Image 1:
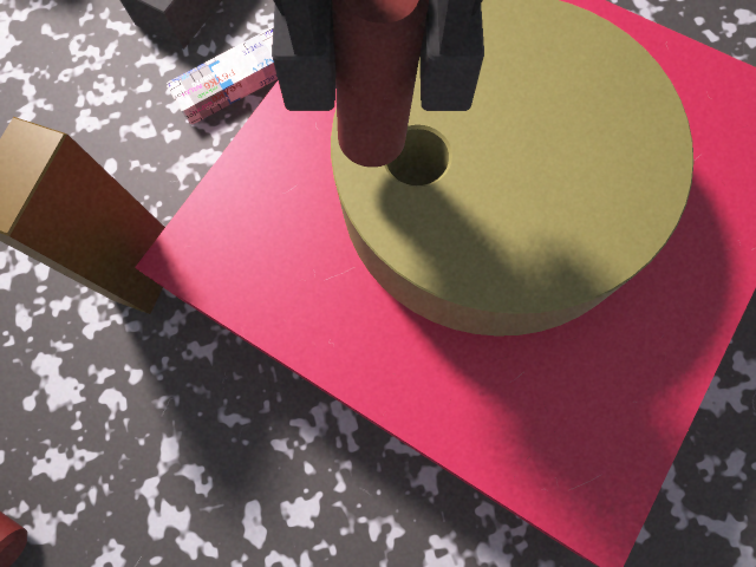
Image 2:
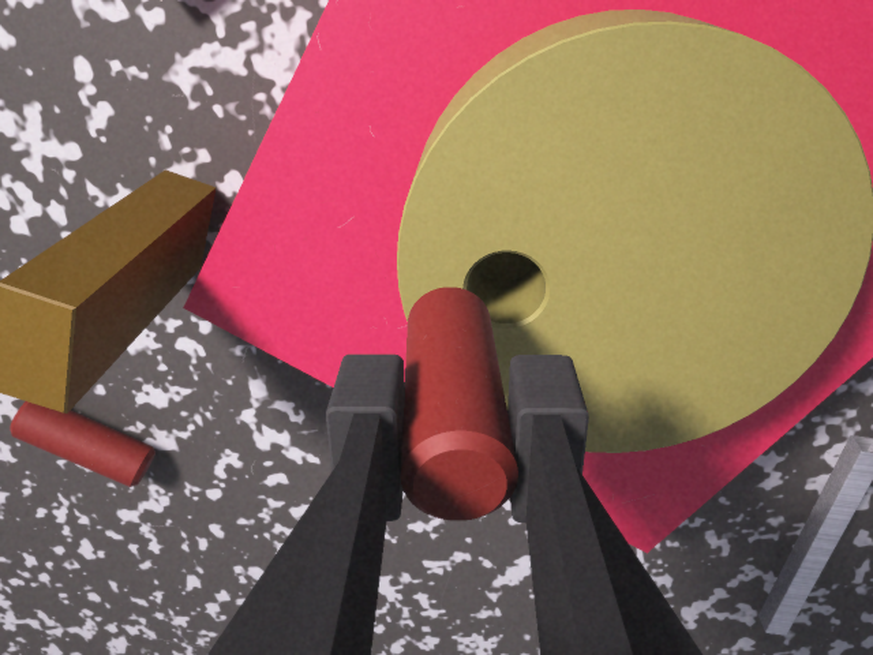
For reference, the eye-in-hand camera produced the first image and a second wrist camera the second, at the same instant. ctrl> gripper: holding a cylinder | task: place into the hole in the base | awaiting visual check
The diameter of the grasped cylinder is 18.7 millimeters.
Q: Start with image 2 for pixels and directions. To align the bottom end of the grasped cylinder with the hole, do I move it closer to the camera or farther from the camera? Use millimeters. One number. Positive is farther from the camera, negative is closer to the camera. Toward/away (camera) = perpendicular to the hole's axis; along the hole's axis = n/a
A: -2.0
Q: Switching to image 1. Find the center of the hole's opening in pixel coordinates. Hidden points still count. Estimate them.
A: (417, 155)
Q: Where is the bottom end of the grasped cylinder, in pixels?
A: (371, 140)
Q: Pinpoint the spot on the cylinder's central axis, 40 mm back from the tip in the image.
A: (377, 43)
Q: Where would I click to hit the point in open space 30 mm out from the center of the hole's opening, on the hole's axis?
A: (420, 96)
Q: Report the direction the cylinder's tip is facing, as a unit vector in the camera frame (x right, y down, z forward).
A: [-0.04, 0.29, 0.96]
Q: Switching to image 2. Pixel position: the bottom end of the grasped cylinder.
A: (448, 320)
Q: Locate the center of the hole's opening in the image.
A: (506, 290)
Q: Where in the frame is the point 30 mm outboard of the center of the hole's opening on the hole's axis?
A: (509, 356)
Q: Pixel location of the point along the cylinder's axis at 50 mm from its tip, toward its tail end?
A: (458, 467)
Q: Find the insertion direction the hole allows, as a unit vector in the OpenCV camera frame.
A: [0.07, -0.49, 0.87]
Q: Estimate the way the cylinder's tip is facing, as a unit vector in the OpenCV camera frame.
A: [-0.02, -0.49, 0.87]
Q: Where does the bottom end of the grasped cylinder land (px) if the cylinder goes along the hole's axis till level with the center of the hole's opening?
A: (451, 296)
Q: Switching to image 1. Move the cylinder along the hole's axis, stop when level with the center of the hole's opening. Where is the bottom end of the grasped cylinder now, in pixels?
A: (373, 161)
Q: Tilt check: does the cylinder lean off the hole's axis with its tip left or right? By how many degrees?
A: left, 5 deg
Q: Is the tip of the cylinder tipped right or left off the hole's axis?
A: left
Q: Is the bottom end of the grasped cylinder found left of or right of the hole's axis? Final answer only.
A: left
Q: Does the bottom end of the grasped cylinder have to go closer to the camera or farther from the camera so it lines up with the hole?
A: farther
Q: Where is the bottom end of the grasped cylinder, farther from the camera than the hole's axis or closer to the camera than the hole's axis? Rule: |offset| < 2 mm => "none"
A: none
